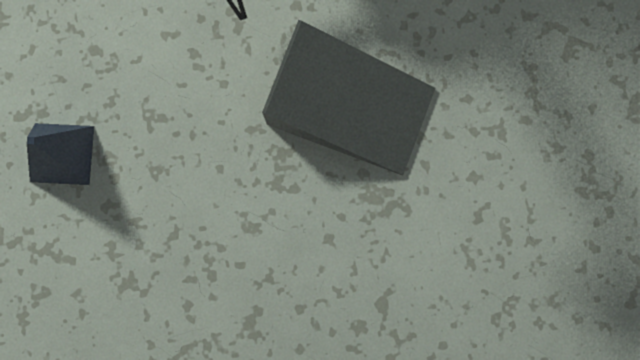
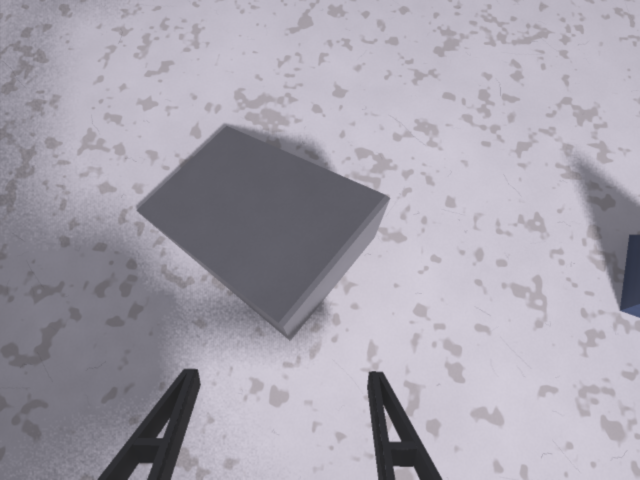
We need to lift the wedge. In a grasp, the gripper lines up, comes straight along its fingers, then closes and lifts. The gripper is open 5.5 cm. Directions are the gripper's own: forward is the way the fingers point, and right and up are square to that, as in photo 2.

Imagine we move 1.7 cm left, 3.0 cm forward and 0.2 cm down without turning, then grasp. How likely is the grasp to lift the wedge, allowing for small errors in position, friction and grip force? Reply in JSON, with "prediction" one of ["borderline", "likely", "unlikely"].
{"prediction": "unlikely"}
